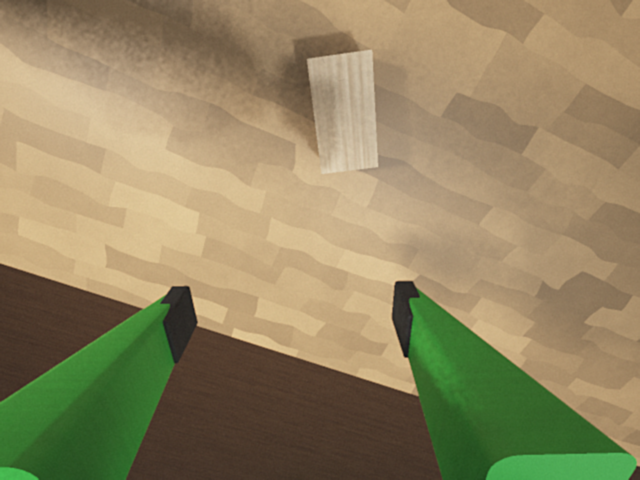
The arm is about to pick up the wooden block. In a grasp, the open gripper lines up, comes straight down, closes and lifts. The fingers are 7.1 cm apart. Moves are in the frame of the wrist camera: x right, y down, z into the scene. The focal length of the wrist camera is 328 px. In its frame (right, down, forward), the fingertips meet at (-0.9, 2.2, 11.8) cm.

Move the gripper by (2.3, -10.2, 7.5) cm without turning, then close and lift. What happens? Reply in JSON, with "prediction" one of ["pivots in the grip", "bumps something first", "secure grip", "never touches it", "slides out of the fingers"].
{"prediction": "never touches it"}

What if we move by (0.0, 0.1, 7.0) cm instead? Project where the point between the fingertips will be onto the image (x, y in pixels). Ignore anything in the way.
(303, 280)

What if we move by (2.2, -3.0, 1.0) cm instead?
(352, 220)

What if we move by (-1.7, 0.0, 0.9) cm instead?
(251, 297)

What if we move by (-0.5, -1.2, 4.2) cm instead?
(290, 260)

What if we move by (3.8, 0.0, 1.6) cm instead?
(390, 294)
